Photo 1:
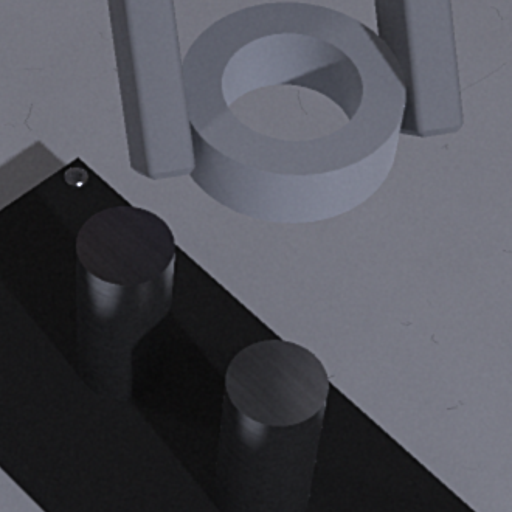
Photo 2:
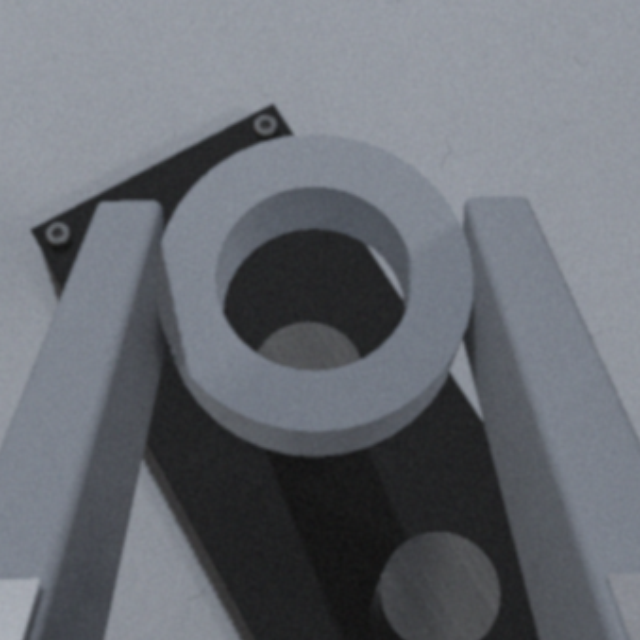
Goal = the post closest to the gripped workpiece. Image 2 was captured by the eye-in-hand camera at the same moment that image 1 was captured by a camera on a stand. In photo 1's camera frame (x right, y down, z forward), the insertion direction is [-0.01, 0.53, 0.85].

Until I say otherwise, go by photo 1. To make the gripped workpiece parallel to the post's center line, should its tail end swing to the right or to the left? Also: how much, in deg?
0 degrees
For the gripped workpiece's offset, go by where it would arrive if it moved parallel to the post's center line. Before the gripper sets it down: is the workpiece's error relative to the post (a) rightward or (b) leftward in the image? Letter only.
b
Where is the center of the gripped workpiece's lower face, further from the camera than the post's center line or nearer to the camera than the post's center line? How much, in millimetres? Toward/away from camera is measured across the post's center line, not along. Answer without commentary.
10 mm further
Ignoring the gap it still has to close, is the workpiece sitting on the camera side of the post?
No
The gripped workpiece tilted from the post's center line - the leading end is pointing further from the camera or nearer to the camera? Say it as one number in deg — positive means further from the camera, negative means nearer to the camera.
0
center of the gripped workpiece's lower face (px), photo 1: (285, 136)
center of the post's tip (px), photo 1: (277, 382)
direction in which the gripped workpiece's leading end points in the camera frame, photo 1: [-0.01, 0.53, 0.85]
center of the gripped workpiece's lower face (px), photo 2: (313, 312)
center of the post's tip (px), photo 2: (307, 374)
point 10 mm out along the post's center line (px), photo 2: (307, 359)
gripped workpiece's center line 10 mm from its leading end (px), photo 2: (313, 286)
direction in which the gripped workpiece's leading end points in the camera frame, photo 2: [0.02, 0.36, 0.93]
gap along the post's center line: 67 mm
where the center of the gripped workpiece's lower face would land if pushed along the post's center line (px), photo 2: (313, 429)
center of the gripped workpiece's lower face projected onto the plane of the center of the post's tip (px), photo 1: (260, 341)
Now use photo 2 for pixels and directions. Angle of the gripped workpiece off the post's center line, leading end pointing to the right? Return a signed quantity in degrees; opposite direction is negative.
0
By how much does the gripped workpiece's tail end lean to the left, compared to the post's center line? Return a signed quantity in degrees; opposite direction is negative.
0
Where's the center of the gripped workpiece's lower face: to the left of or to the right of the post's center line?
right
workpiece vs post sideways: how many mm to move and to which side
1 mm, left
